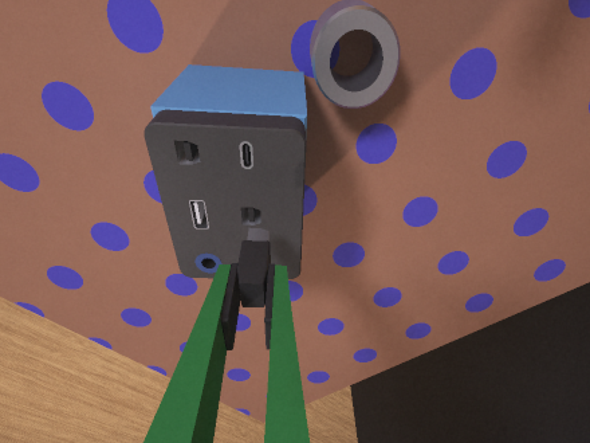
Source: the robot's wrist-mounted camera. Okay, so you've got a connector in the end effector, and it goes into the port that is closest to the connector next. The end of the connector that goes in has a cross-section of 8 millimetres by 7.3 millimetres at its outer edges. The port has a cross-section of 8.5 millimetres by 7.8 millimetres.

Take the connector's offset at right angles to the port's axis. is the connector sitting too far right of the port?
yes

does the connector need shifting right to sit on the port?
no

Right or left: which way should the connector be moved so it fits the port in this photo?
left
